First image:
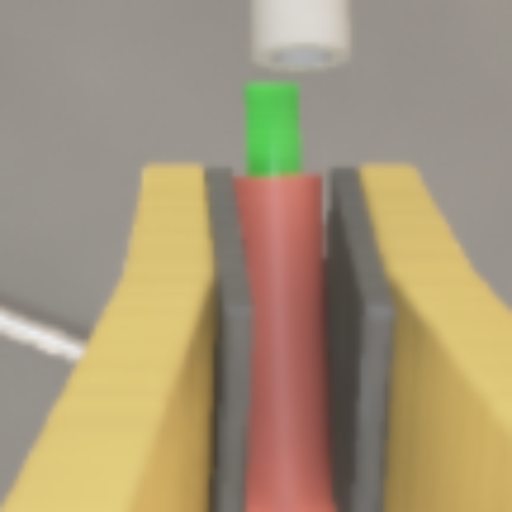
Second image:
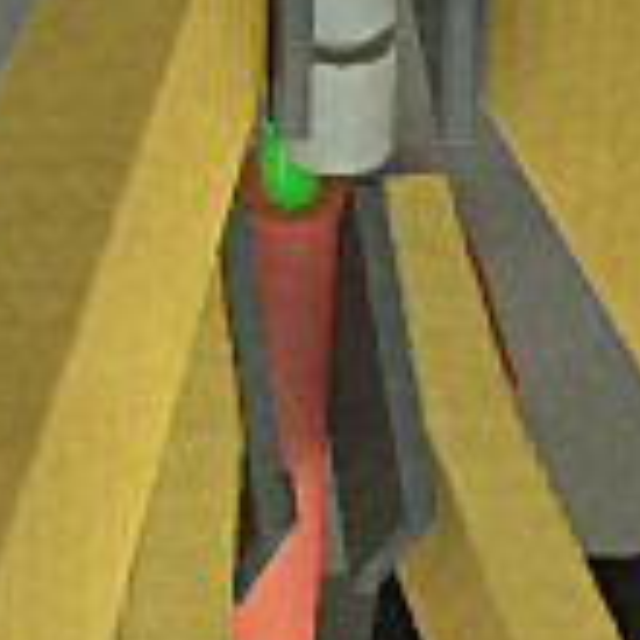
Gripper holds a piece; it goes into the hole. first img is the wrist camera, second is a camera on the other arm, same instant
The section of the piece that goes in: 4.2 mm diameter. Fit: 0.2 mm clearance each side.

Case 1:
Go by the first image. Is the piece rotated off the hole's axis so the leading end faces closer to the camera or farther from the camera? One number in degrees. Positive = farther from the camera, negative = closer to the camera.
-14
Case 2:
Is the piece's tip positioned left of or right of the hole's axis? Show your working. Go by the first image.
Leading end at [271, 83], hole at [301, 57]
Gap along the axis ≈ 0.6 mm
Pushed straight in, it lands at [271, 76]
Its miss has a component of 30.8 px left
Scale that way ≈ 12.92 px/mm
Offset = 30.8 / 12.92 = 2.4 mm
=> Left
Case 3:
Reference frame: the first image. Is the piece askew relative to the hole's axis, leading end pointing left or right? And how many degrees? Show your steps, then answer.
Leading end at [271, 83]
30 mm back along its center line: [284, 480]
If it were straight, that would be at [281, 481]
The difference has a component of 3.3 px right
At about 13.29 px/mm, that's 3.3 / 13.29 = 0.2 mm
Its rear end leans asin(0.2 / 30) = 0° that way
=> 0°
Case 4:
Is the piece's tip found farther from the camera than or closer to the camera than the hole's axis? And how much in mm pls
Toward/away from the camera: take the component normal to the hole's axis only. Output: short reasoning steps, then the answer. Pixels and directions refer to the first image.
The first image: leading end at [271, 83], hole at [301, 57]
The second image: leading end at [291, 108], hole at [335, 142]
Let g be the gap along the axis, d the offset away from the first image's camera, and s the offset to the right in the first image
s ≈ -2.4 mm
In the first image it looks 2.0 mm out along the axis: 0.96 g + 0.27 d = 2.0
In the second image it looks -2.1 mm out along the axis: 0.84 g - 0.53 d - 0.07 s = -2.1
Solving: g = 0.6 mm, d = 5.2 mm
=> 5.2 mm farther
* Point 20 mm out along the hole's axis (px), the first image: [309, 323]
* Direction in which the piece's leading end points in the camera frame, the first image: [-0.02, -0.99, 0.14]
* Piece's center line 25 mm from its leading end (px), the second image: [279, 358]
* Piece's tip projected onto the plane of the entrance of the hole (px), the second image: [291, 100]
